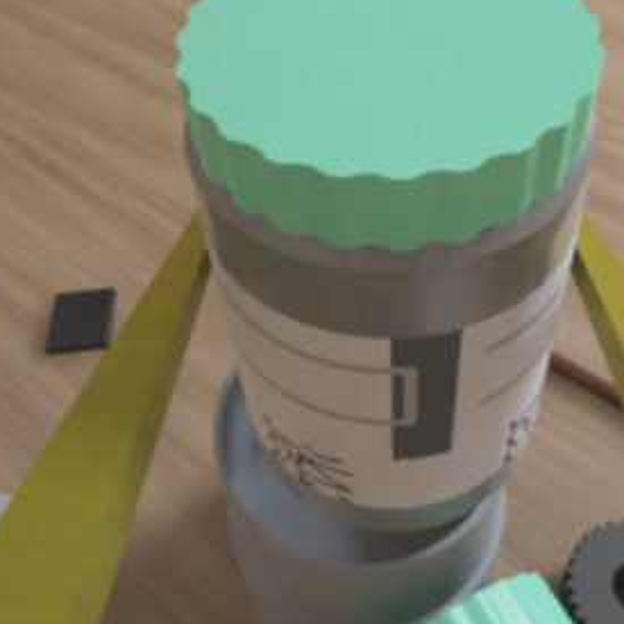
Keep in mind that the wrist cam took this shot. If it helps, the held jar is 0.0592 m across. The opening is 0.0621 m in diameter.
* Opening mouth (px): (362, 415)
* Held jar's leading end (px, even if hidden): (392, 392)
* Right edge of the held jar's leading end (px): (522, 388)
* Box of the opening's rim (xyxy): [220, 300, 504, 563]
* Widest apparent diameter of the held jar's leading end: 263 px
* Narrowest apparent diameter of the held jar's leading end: 236 px
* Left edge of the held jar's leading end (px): (261, 396)
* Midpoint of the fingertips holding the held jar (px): (388, 199)
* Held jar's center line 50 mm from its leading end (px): (390, 235)
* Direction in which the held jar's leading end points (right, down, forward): [0.02, 0.72, 0.69]
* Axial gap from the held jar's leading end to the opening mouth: 9.8 mm
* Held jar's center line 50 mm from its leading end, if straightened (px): (391, 237)

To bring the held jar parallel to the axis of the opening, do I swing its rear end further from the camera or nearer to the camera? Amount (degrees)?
Nearer, 1°

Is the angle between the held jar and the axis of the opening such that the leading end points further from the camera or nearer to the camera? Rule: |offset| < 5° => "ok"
ok

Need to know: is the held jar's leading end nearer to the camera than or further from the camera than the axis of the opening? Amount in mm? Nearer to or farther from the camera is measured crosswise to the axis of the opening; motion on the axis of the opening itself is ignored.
Nearer, 0.2 mm

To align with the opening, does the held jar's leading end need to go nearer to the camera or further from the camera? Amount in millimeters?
Further, 0.2 mm

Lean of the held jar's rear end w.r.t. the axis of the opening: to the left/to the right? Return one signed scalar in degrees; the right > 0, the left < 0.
0

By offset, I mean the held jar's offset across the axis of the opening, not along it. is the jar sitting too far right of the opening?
yes

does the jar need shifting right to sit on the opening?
no

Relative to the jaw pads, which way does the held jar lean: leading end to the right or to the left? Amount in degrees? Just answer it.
Right, 1°
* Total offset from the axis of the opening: 6.6 mm
